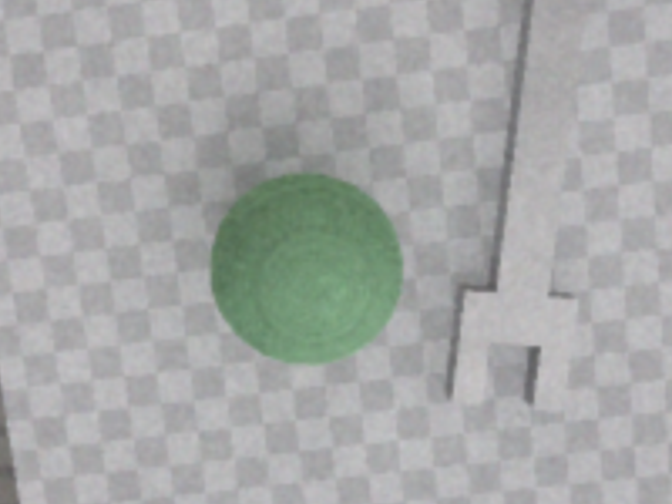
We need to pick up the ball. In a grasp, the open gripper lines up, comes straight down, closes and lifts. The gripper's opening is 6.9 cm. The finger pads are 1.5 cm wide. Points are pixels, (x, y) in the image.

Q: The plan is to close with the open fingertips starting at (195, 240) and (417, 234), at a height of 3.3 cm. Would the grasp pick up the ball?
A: Yes
